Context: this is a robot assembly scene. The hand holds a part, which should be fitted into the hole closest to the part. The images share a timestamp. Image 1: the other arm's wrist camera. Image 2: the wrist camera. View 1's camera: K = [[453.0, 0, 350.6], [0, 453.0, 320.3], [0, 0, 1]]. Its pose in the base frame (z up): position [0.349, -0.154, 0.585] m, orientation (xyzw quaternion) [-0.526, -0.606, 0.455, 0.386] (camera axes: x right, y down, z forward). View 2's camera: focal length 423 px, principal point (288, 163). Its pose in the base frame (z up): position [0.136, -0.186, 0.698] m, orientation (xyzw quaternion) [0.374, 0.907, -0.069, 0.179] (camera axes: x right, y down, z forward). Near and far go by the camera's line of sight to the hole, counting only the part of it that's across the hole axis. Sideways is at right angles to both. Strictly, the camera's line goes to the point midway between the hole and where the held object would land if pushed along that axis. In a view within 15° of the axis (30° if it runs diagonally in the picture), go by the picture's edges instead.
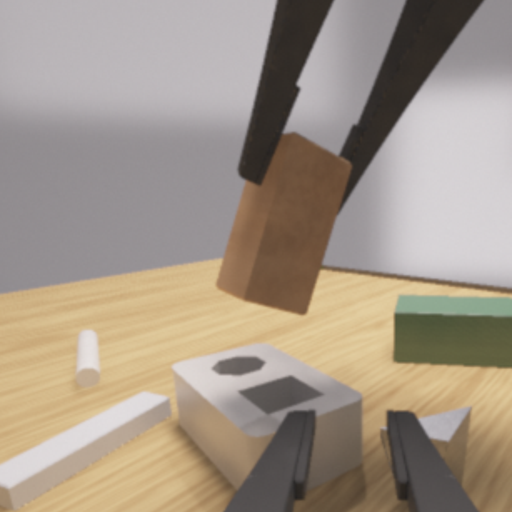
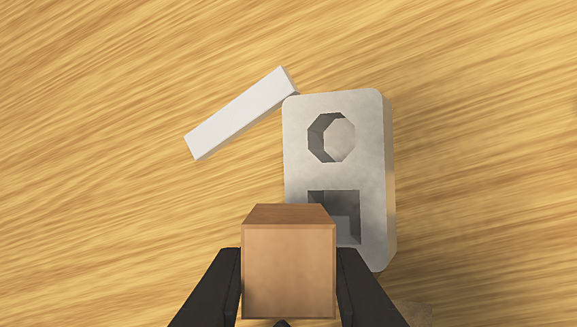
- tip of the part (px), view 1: (259, 302)
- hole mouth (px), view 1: (280, 392)
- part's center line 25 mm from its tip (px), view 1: (280, 234)
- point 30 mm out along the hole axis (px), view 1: (276, 319)
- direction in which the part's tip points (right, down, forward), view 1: [-0.29, 0.95, 0.05]
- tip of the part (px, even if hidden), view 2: (288, 234)
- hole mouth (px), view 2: (333, 217)
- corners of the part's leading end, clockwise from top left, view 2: (259, 205), (317, 205), (317, 263), (259, 263)
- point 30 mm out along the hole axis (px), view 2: (312, 226)
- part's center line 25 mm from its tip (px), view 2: (288, 248)
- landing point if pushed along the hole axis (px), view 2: (319, 221)
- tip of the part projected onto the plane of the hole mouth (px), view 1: (266, 400)

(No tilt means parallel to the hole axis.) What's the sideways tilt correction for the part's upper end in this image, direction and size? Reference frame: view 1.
Left, 20°

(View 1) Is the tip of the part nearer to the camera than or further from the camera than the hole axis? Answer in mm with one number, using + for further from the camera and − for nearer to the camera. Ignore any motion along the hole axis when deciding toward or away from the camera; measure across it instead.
-5.4

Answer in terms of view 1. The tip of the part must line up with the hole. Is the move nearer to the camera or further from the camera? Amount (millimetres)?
5.4 mm further

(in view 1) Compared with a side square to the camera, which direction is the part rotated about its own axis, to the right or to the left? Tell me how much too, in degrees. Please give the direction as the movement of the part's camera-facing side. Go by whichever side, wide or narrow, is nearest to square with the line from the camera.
28 degrees right

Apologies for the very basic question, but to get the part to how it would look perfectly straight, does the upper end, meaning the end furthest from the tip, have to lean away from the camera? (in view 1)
No
